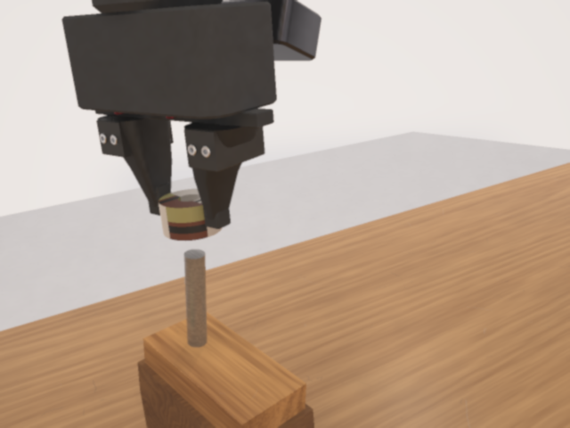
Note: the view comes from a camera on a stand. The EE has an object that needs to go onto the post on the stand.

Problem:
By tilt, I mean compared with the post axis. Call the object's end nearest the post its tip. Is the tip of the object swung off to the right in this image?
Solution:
Yes.
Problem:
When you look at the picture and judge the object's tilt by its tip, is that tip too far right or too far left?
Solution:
The tip is too far right.
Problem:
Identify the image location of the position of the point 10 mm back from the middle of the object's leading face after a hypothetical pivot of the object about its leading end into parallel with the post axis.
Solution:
(192,210)
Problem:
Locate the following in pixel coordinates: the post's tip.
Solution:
(194,253)
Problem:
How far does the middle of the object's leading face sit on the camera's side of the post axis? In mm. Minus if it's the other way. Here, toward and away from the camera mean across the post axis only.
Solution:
-7
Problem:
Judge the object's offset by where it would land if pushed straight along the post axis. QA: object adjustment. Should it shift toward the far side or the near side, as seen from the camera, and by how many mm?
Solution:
Near side, 7 mm
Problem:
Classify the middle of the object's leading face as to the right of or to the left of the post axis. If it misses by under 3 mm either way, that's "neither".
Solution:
neither
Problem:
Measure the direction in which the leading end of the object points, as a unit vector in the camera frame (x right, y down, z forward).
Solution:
[0.07, 0.94, 0.34]
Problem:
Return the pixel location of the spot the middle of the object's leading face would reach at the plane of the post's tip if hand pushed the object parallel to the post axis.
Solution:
(194,247)
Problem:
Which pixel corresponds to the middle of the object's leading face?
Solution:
(193,229)
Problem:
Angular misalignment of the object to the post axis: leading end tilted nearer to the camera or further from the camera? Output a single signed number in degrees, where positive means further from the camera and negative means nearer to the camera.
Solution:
-5
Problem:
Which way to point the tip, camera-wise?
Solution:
Away from the camera.
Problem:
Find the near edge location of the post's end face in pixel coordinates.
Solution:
(194,259)
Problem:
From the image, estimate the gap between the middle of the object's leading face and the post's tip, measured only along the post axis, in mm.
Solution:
10
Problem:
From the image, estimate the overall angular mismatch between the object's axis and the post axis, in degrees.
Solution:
7
